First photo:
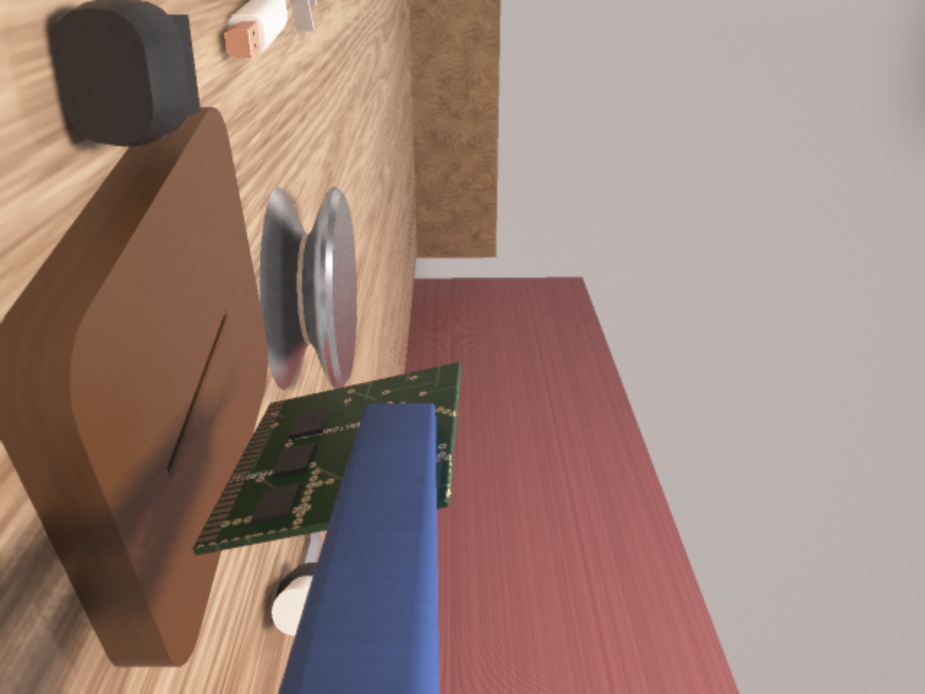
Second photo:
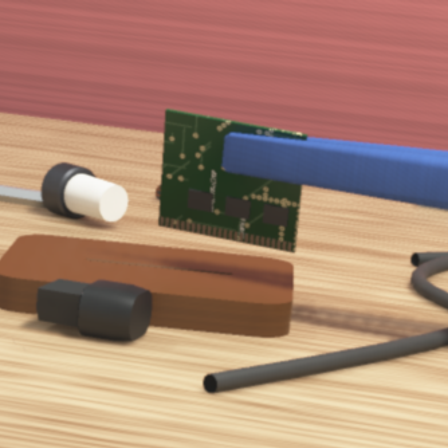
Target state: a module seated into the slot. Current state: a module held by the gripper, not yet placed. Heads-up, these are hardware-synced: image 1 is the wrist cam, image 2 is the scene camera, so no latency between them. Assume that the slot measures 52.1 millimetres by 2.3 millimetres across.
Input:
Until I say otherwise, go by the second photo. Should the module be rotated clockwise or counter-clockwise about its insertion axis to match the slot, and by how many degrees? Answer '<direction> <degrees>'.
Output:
counter-clockwise 14
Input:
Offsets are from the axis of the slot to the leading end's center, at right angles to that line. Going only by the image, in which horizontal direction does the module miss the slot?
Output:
Rightward
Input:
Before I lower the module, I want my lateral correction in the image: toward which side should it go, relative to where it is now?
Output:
The left.
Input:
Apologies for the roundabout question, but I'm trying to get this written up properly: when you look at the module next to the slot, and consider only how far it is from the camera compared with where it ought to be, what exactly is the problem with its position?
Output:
It's too far from the camera
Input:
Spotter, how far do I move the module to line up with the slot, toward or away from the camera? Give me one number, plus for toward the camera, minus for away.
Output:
+2 mm
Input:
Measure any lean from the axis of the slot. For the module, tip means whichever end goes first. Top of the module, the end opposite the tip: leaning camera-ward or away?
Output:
Camera-ward
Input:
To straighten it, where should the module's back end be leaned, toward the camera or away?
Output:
It should be leaned away from the camera.
